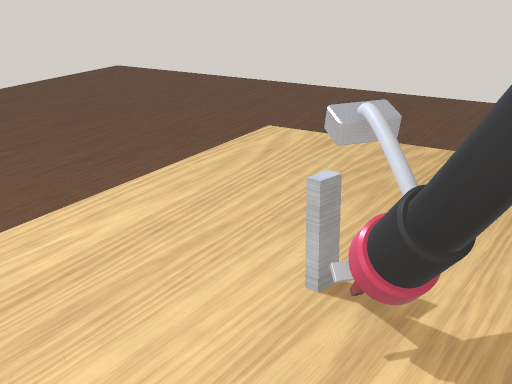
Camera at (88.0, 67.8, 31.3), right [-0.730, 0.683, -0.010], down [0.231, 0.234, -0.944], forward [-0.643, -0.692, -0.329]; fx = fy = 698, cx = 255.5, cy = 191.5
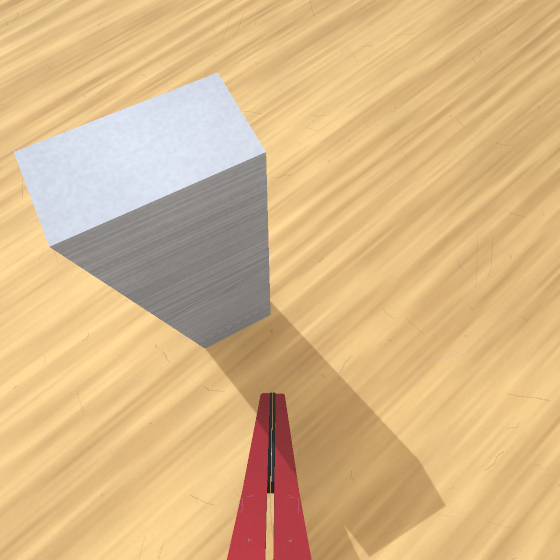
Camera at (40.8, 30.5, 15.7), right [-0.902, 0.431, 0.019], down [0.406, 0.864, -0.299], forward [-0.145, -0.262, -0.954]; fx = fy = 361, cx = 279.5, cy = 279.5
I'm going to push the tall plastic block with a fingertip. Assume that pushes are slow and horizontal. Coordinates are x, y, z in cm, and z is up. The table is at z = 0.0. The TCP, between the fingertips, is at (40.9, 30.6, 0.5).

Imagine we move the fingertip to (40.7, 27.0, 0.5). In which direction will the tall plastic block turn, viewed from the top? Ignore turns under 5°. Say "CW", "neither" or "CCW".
CCW

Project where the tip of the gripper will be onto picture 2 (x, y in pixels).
(240, 314)
